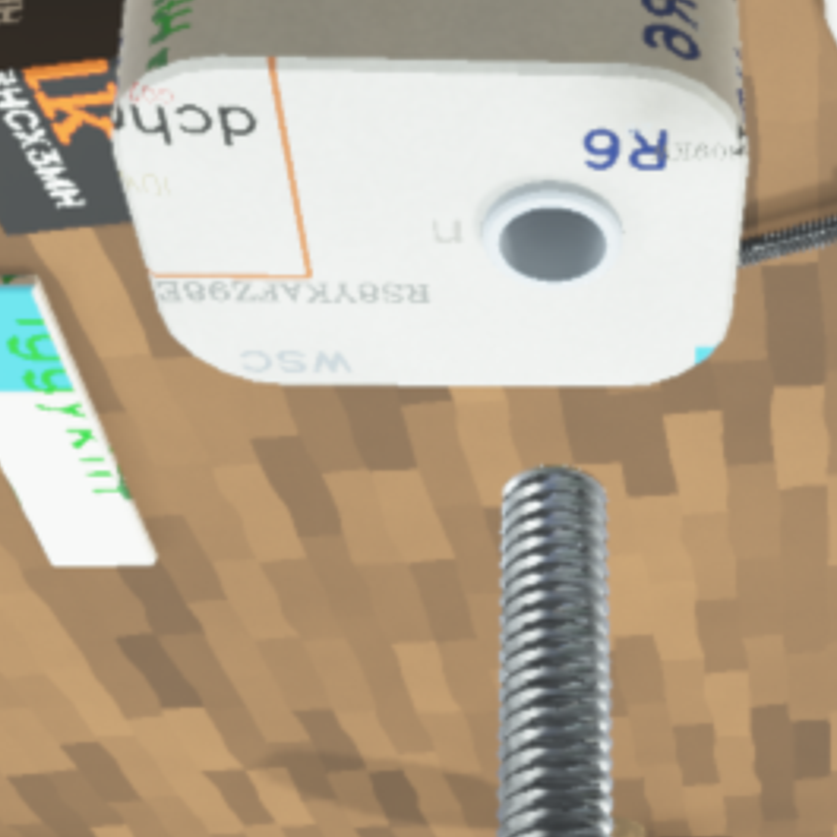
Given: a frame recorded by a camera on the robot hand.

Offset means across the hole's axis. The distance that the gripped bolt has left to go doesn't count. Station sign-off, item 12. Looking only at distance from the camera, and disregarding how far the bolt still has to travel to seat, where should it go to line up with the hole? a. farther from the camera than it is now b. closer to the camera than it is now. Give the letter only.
a
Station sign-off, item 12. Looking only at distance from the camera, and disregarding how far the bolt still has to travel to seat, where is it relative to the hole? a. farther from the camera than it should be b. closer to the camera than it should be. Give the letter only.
b
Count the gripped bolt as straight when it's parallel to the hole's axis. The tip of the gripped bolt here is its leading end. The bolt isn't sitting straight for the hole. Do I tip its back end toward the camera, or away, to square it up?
Away
